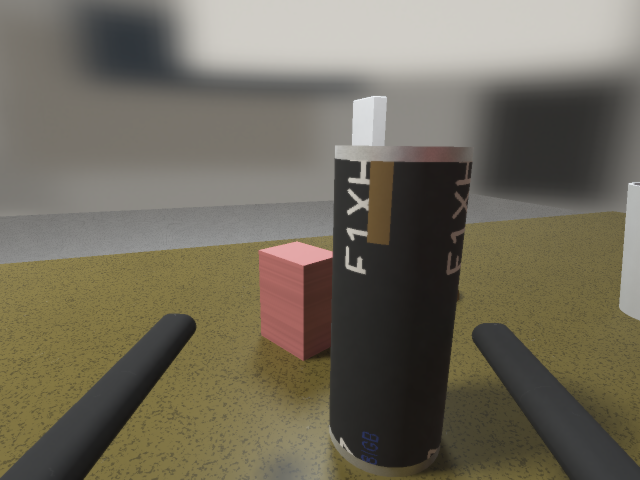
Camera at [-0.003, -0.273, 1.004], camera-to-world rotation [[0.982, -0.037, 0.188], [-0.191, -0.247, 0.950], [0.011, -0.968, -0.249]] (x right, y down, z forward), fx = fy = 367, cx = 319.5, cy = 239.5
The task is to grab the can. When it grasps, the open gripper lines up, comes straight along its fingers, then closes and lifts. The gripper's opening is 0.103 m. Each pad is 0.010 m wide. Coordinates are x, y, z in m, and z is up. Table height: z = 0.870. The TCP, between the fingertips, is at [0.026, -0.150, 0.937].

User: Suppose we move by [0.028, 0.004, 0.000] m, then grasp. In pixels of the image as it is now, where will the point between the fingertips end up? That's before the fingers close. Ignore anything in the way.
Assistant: [398, 318]

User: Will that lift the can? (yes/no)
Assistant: no
